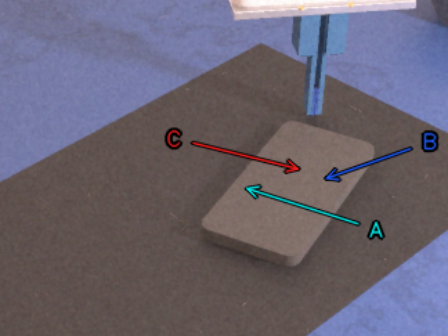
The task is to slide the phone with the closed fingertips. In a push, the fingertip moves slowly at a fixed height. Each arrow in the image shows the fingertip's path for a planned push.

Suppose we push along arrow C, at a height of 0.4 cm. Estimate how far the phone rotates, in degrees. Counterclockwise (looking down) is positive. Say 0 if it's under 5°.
-23
